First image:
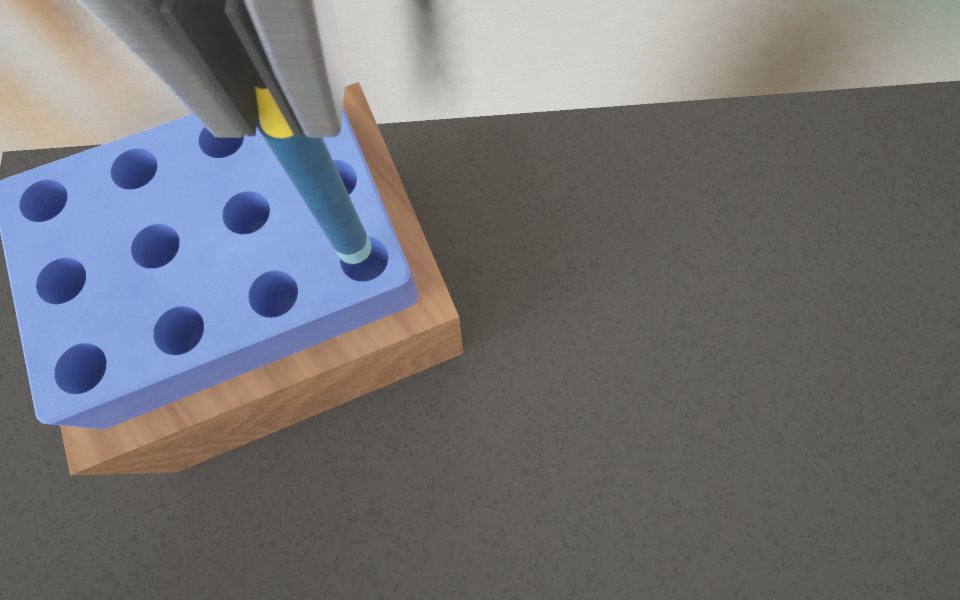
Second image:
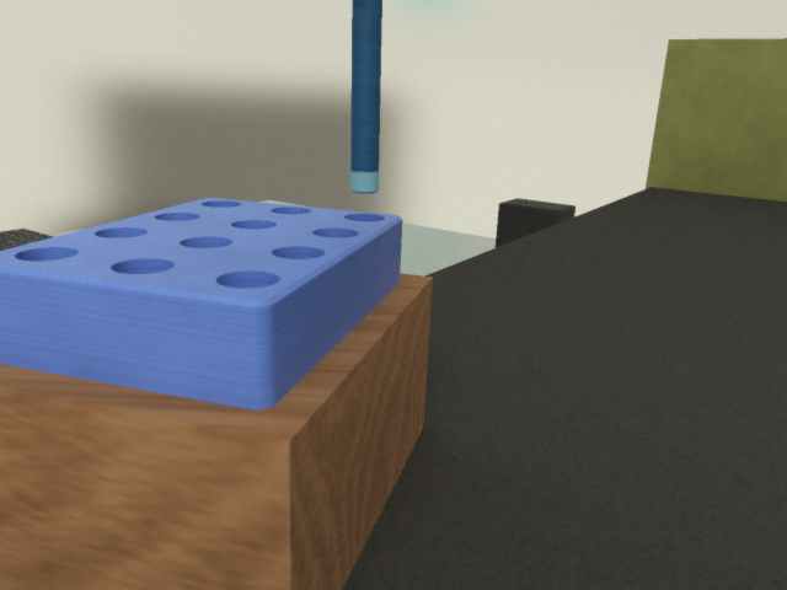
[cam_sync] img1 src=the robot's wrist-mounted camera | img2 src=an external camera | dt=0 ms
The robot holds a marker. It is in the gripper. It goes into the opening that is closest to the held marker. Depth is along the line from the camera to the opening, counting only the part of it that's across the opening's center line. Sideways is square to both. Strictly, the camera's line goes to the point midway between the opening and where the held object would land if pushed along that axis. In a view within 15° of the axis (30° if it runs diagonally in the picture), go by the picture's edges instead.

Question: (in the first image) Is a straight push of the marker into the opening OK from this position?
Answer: Yes. It's lined up and straight, so slide it straight in.
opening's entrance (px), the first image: [364, 258]
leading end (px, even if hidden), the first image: [354, 248]
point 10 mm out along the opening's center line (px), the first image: [359, 249]
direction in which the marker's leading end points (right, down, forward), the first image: [0.00, 0.30, 0.95]
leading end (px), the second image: [364, 191]
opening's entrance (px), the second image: [364, 217]
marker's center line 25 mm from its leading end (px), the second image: [365, 139]
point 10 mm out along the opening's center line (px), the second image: [365, 197]
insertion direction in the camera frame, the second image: [-0.04, 0.95, 0.30]
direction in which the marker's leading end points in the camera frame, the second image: [-0.03, 0.96, 0.29]
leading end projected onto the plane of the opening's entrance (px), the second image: [363, 218]
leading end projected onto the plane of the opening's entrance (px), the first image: [360, 259]

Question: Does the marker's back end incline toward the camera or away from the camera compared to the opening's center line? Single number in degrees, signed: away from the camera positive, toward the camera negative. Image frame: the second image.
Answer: 1

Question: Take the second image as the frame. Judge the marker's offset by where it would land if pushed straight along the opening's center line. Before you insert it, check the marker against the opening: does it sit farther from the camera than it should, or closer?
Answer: Closer

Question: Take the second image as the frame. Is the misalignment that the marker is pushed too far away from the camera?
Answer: No
